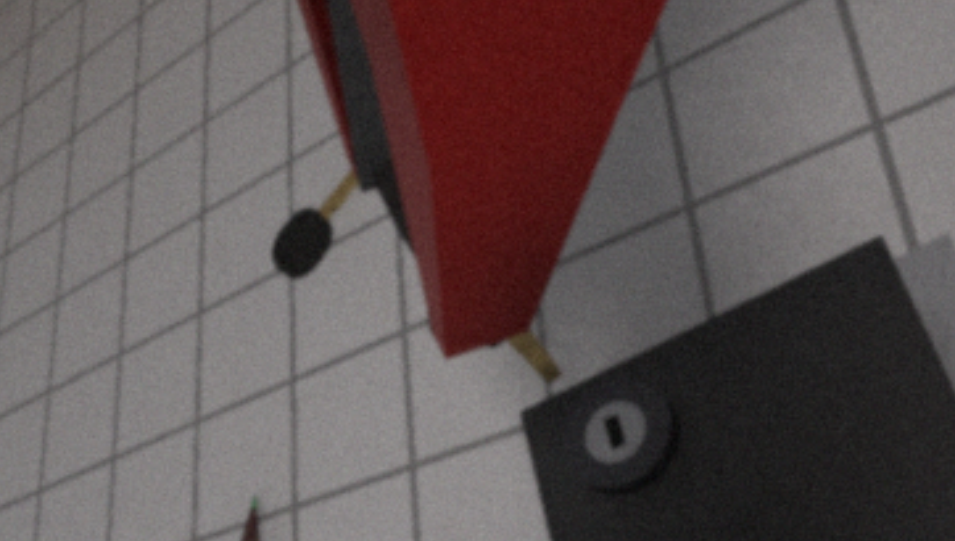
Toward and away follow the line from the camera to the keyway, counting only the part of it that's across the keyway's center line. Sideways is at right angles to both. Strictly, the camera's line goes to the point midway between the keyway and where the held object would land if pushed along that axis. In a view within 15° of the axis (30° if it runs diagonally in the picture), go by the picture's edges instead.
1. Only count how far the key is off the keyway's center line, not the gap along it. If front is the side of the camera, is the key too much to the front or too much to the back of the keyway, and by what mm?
Too much to the front, 4.1 mm.
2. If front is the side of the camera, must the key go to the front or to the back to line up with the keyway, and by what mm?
To the back, 4.1 mm.
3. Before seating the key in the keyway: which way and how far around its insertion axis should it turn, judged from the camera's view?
clockwise 12°
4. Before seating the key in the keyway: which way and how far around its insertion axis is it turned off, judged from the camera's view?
counterclockwise 12°
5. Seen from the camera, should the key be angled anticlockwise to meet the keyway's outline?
No
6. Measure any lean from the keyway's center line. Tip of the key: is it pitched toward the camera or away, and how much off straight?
Away, 3°
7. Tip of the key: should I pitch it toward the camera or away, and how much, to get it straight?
Toward, 3°
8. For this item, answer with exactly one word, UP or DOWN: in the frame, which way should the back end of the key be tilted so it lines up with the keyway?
DOWN
